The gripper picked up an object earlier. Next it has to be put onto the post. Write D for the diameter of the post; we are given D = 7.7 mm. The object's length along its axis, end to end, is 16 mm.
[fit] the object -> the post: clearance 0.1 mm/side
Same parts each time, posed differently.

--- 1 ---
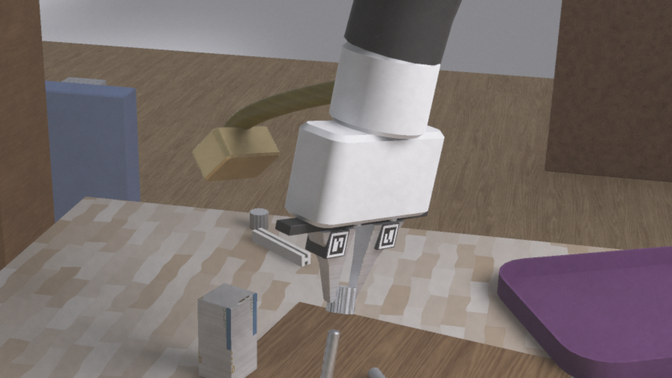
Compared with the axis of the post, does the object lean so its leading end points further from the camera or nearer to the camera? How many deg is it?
Nearer, 10°

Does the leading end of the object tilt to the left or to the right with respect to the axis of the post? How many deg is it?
Right, 3°

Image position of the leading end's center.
(339, 312)

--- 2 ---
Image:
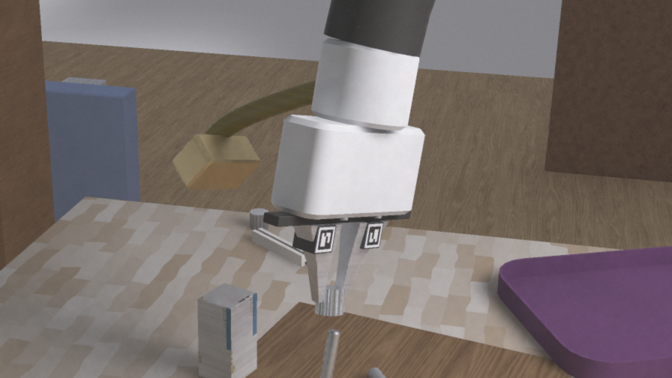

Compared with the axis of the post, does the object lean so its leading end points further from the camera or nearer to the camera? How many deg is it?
Nearer, 4°

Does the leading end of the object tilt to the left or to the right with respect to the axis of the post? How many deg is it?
Right, 6°

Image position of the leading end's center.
(329, 313)

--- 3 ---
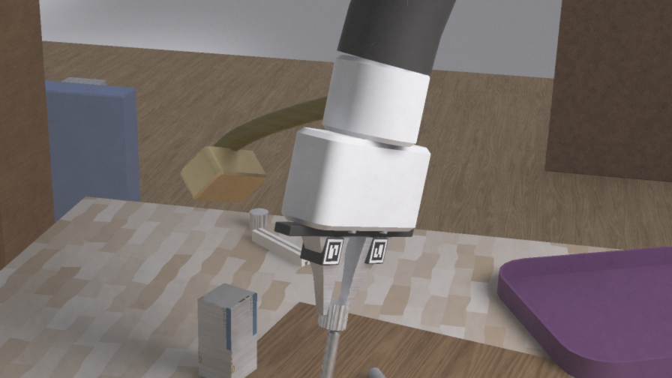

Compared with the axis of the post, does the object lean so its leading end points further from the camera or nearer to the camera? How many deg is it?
0°

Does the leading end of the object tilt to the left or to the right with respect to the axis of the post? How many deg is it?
0°

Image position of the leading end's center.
(331, 326)

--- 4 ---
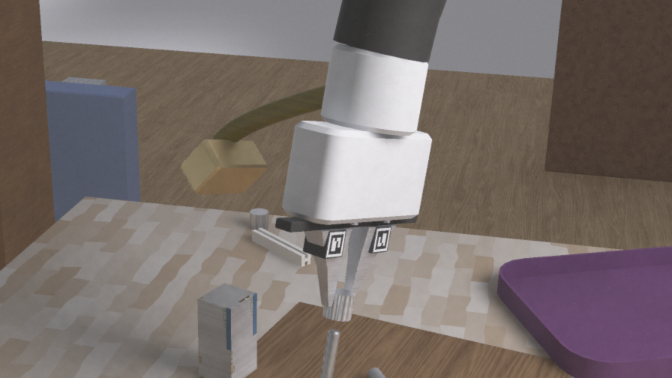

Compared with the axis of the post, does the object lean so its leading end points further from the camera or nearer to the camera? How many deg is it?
0°

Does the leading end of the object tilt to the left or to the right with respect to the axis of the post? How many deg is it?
0°

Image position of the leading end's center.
(336, 317)

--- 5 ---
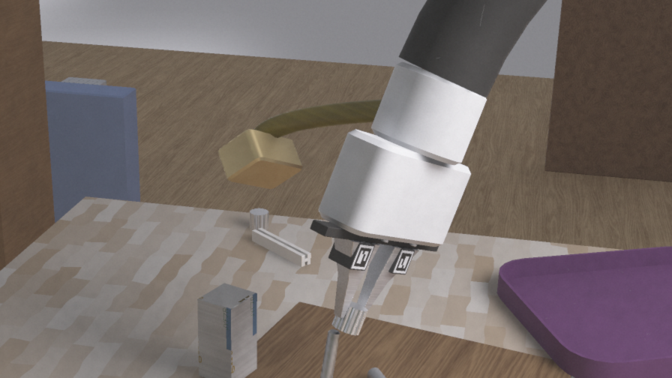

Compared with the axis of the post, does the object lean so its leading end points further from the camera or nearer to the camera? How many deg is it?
Nearer, 2°

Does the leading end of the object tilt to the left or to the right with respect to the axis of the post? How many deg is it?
Left, 11°

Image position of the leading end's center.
(345, 329)

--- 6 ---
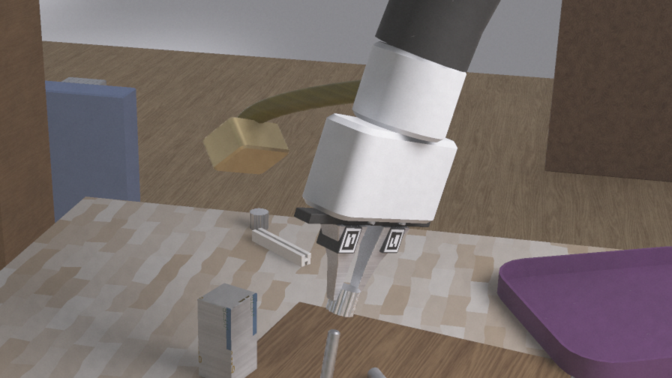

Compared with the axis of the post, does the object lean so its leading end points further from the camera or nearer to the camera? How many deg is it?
Further, 1°

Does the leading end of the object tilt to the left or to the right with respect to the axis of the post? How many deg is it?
Left, 8°

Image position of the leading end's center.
(339, 311)

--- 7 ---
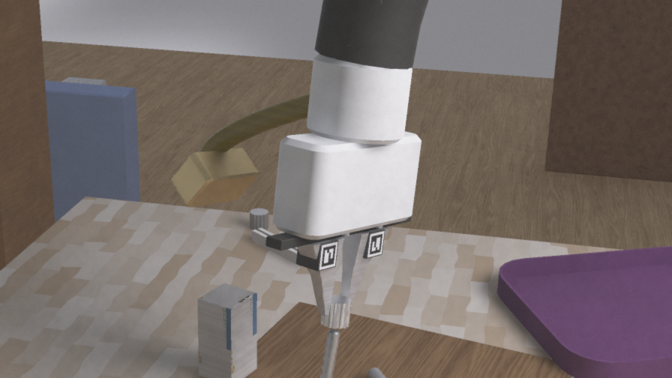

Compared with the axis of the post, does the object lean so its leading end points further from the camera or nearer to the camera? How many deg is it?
Further, 4°

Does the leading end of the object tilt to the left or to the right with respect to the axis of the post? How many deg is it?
Right, 3°

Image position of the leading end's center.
(334, 323)

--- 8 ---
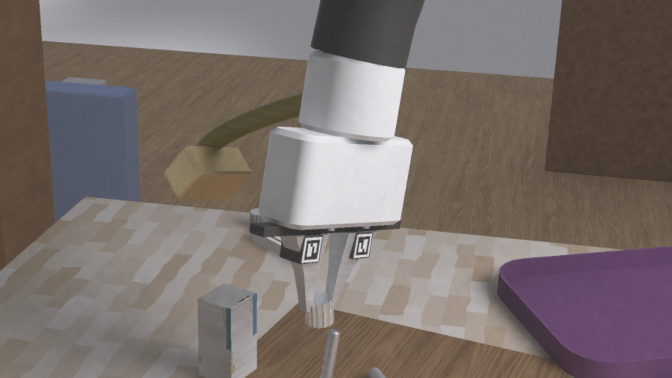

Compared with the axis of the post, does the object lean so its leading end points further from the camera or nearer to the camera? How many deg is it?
Further, 12°

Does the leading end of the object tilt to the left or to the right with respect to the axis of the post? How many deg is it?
Right, 10°

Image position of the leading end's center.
(319, 321)
